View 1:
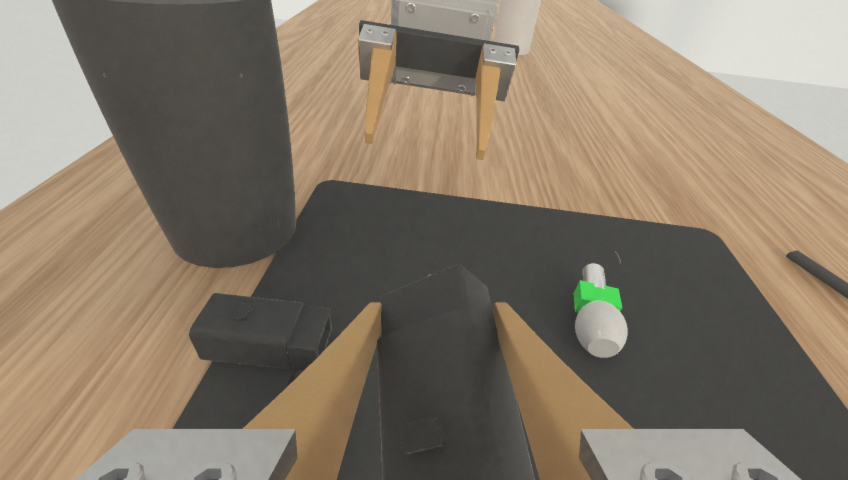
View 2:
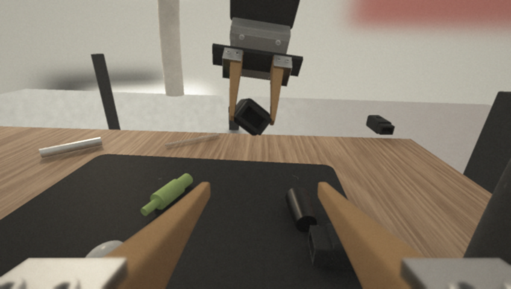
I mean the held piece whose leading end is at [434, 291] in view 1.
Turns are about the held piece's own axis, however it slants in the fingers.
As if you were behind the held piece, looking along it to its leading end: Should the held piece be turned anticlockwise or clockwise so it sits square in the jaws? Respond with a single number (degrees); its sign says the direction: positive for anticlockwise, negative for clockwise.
-31
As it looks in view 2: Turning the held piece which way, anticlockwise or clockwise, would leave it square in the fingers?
Anticlockwise
